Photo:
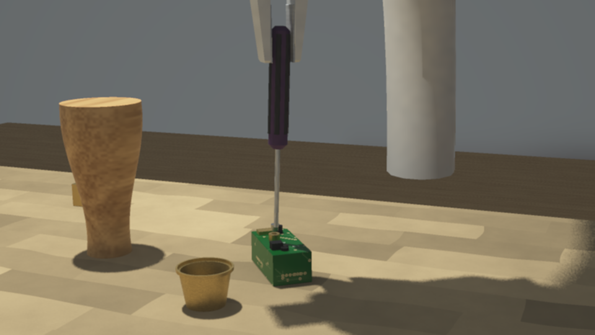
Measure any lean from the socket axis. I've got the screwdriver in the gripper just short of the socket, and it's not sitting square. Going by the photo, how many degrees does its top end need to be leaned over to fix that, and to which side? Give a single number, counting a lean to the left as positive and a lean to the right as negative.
2°
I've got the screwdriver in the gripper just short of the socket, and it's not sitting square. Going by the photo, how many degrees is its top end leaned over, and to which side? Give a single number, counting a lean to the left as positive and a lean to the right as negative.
-2°
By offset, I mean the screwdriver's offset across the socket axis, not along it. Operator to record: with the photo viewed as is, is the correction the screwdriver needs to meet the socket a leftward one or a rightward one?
Leftward
